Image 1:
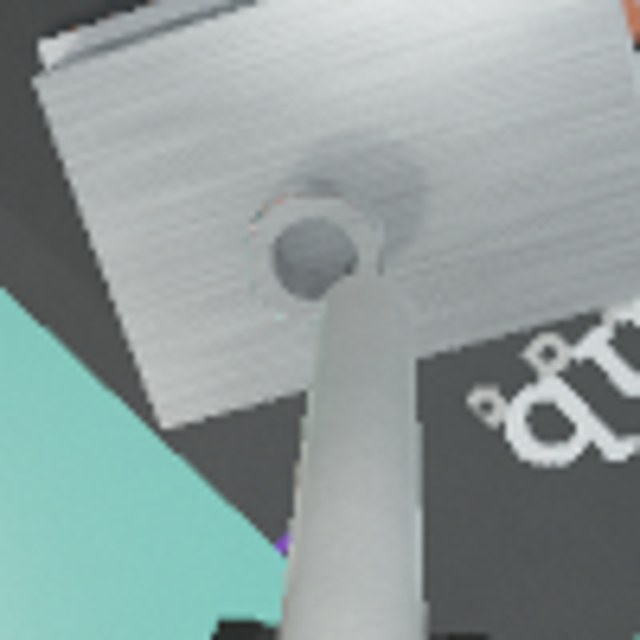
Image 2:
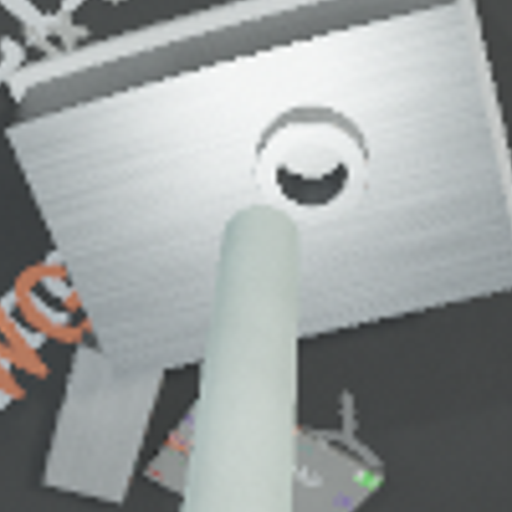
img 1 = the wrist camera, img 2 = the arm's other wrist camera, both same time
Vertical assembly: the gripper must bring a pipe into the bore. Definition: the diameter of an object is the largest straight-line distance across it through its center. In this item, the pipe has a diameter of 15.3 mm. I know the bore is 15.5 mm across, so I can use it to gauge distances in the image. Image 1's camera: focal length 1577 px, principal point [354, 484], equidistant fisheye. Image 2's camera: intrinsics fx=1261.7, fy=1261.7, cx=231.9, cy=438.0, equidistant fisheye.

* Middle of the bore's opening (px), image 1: [314, 259]
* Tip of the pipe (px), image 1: [365, 318]
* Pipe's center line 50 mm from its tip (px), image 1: [360, 447]
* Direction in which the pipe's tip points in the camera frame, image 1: [0.02, -0.43, 0.90]
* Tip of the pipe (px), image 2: [261, 240]
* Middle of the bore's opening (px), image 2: [312, 175]
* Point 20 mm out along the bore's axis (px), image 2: [312, 217]
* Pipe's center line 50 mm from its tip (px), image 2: [248, 380]
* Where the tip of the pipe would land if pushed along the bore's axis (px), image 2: [265, 171]
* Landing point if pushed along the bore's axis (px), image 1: [370, 263]

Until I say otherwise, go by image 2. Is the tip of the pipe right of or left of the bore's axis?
Left

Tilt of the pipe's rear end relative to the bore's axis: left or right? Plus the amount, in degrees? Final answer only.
Left, 1°
